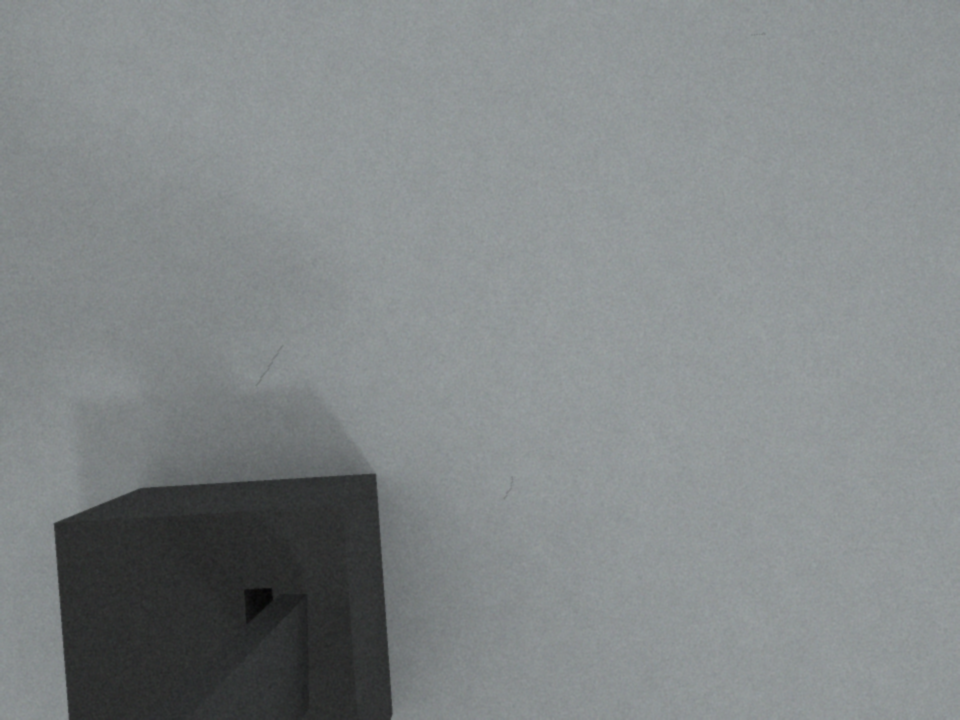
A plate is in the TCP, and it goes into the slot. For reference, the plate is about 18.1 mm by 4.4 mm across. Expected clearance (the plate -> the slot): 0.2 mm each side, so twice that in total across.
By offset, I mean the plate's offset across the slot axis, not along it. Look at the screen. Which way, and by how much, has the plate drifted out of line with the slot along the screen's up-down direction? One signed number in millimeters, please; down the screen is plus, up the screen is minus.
-0.9 mm
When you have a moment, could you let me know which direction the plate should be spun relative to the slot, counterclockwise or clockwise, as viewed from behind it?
Counterclockwise
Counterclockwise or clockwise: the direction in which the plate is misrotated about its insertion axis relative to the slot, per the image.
clockwise
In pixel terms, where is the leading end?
(294, 650)
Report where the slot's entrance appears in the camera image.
(261, 644)
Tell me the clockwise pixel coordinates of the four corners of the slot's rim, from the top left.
(243, 589), (272, 587), (280, 699), (251, 700)
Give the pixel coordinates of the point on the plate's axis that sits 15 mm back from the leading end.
(267, 684)
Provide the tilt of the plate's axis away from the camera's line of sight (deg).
23°
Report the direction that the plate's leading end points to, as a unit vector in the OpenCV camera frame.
[0.07, -0.03, 1.00]
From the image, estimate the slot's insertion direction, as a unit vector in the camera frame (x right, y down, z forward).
[0.03, -0.03, 1.00]
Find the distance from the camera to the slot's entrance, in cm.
17.4 cm
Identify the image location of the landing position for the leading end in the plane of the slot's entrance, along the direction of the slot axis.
(303, 639)
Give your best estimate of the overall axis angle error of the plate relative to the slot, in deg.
2°
